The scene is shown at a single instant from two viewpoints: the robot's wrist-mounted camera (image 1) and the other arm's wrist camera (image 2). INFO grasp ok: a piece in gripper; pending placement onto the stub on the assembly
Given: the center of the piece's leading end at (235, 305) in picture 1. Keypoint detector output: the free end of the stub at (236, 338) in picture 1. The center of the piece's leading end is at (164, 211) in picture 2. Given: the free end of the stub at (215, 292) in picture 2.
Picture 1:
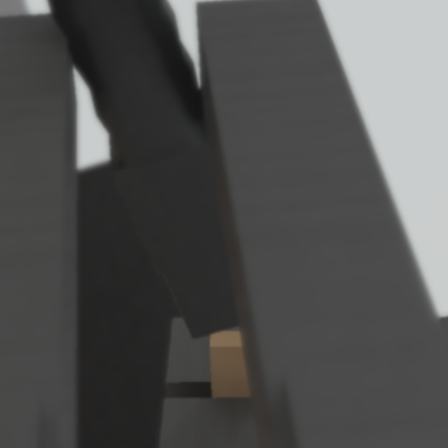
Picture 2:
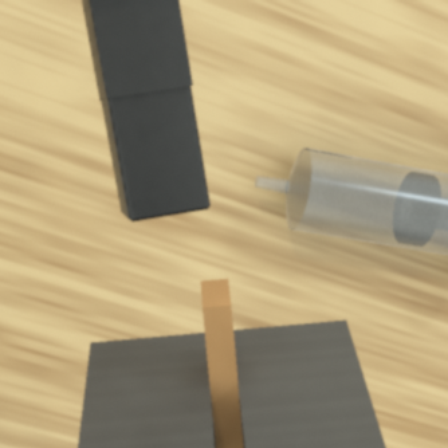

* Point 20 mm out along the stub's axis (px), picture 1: (232, 208)
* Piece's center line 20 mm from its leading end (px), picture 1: (182, 179)
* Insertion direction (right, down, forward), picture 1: [0.03, 0.86, 0.51]
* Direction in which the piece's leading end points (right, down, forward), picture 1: [0.29, 0.79, 0.54]
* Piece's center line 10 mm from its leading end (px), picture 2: (146, 105)
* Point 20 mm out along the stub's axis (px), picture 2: (197, 92)
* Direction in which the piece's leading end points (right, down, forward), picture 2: [0.15, 0.96, 0.24]
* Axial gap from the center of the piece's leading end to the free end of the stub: 8.9 mm
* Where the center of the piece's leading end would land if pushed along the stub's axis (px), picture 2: (174, 296)
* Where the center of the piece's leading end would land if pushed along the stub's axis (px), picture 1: (236, 361)

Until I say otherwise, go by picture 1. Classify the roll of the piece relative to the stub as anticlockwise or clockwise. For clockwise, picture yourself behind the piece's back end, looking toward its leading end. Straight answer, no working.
Anticlockwise

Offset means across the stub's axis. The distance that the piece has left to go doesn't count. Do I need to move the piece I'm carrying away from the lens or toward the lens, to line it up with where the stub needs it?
I need to move it away from the lens.

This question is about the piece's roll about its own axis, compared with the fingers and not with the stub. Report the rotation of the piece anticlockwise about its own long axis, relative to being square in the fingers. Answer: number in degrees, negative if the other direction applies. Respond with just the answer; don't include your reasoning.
+1

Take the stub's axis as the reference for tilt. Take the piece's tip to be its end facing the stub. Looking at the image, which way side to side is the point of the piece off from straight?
Right

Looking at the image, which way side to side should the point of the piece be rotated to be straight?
Left

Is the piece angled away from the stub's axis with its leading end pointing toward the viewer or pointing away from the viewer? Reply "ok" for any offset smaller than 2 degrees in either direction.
Away

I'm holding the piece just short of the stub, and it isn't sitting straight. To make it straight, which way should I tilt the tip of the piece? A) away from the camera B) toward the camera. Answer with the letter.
B

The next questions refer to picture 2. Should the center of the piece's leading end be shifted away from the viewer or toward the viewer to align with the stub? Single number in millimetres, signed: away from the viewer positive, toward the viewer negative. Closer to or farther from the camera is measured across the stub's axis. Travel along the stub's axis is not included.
+0.1
